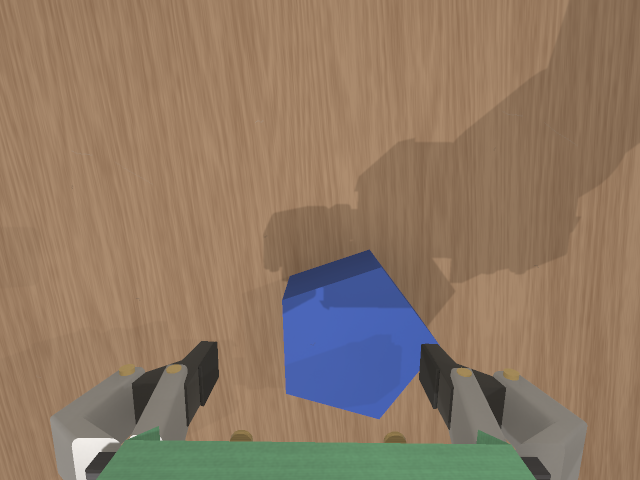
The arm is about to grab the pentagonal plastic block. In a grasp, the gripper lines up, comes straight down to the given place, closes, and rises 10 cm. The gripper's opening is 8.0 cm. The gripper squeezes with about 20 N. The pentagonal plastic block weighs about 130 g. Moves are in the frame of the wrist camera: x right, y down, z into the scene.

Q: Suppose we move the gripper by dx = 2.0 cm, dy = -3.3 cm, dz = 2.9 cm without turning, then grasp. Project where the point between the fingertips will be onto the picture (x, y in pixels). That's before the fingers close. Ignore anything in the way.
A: (360, 270)

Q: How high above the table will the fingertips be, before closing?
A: 2.5 cm

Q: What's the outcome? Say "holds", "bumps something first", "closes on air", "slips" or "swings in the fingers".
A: slips
